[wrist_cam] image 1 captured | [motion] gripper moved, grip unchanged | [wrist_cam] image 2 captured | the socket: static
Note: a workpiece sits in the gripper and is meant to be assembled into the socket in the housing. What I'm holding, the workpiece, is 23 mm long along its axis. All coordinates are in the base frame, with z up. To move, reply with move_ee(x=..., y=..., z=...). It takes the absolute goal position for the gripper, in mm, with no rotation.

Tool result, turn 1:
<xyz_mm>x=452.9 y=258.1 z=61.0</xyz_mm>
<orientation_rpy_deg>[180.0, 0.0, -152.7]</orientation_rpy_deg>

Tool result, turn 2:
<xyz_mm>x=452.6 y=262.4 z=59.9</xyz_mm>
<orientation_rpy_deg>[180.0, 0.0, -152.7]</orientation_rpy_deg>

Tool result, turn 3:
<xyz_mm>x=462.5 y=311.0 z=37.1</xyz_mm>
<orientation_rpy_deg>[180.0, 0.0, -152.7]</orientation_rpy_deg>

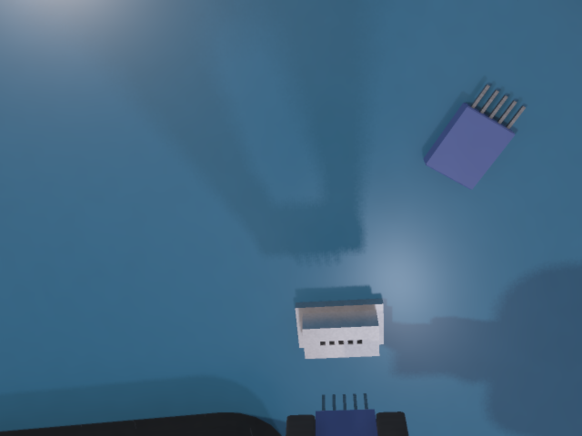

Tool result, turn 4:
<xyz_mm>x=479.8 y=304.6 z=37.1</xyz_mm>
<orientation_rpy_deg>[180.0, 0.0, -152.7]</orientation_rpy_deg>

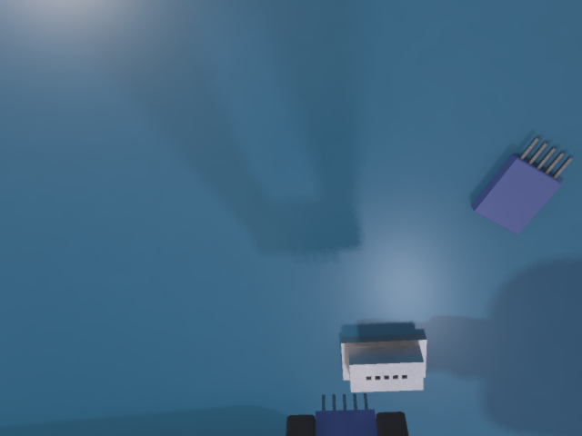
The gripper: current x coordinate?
479.8

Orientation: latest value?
[180.0, 0.0, -152.7]
